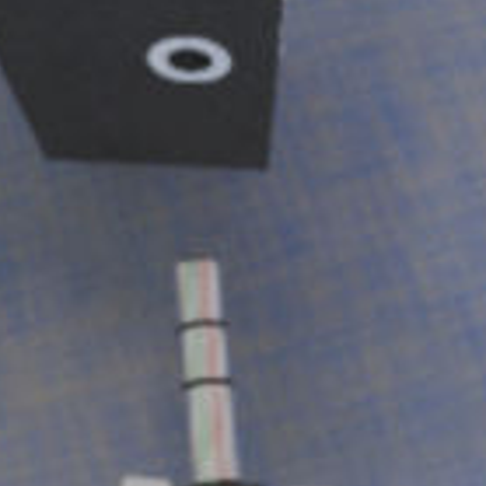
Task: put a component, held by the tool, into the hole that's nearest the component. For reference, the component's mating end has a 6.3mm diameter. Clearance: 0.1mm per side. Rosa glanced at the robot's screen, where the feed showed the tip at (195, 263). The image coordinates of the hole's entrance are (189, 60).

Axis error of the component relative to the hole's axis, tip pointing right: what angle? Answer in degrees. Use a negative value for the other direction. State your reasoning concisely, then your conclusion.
Tip at (195, 263)
20 mm back along its center line: (209, 411)
If it were straight, that would be at (183, 415)
The difference has a component of 24.9 px right
At about 8.04 px/mm, that's 24.9 / 8.04 = 3.1 mm
Its rear end leans asin(3.1 / 20) = 9° that way, so its tip points left
So: -9
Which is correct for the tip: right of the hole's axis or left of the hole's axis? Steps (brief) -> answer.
Tip at (195, 263), hole at (189, 60)
Gap along the axis ≈ 26.8 mm
Pushed straight in, it lands at (209, 86)
Its miss has a component of 22.1 px right
Scale that way ≈ 7.15 px/mm
Offset = 22.1 / 7.15 = 3.1 mm
So: Right
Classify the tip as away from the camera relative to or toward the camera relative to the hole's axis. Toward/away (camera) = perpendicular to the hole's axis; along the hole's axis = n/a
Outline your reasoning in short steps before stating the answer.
Tip at (195, 263), hole at (189, 60)
Gap along the axis ≈ 26.8 mm
Pushed straight in, it lands at (209, 86)
Its miss has a component of 24.3 px away from the camera
Scale that way ≈ 3.63 px/mm
Offset = 24.3 / 3.63 = 6.7 mm
So: Away
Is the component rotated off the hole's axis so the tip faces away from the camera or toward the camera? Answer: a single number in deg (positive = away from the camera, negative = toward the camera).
8
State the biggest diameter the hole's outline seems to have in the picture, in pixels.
48 px
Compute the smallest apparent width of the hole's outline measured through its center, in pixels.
25 px
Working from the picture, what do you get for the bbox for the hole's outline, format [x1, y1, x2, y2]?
[165, 47, 213, 72]
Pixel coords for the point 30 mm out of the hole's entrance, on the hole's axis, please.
(170, 270)
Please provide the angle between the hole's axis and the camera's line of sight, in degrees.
58 deg
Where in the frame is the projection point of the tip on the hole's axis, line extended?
(173, 245)
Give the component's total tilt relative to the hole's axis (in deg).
12 deg
